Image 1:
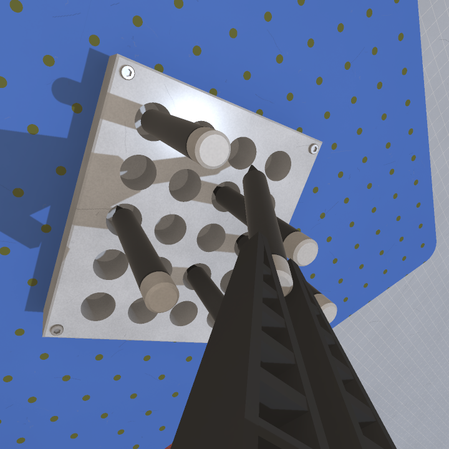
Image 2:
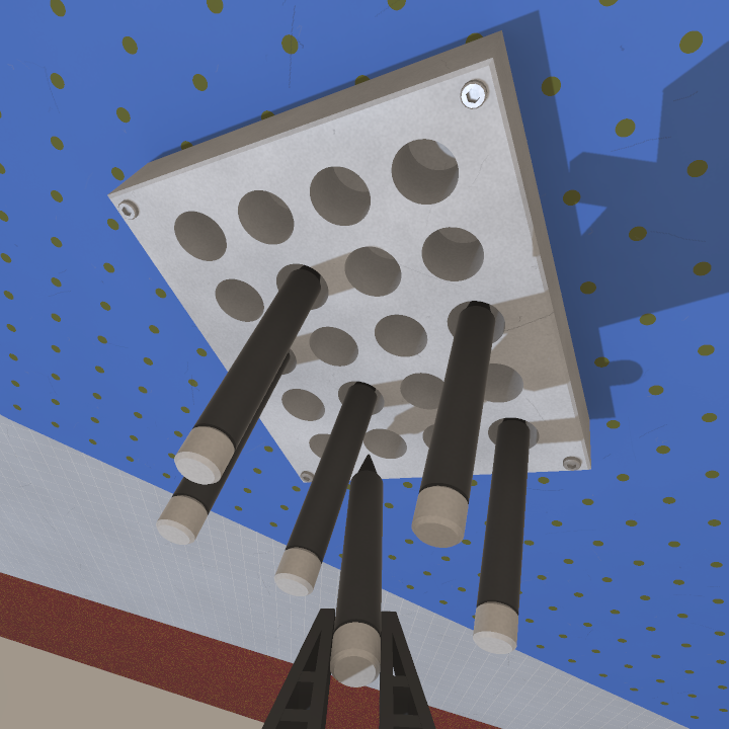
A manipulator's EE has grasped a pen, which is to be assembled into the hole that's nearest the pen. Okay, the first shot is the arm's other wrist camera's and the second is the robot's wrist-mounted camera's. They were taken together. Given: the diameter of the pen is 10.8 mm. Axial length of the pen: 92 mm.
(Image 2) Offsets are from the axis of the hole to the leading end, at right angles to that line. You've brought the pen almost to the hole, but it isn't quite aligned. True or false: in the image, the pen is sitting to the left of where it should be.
True

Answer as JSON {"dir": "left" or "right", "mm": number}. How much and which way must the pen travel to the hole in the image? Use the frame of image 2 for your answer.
{"dir": "right", "mm": 4.5}

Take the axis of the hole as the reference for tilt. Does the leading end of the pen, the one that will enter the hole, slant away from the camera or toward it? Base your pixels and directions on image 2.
away

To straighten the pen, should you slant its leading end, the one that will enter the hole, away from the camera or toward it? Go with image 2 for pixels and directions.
toward

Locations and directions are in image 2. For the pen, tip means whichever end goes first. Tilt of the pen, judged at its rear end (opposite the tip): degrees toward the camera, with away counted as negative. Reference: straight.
24°

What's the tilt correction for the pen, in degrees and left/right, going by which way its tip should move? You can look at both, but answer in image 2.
7° right

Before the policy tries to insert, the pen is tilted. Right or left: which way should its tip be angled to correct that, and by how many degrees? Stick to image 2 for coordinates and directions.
Right, 7 degrees

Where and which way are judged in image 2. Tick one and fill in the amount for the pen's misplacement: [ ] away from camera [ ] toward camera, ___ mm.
Toward camera, 1.7 mm

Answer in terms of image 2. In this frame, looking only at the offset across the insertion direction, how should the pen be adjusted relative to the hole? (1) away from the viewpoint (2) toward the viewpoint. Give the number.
1
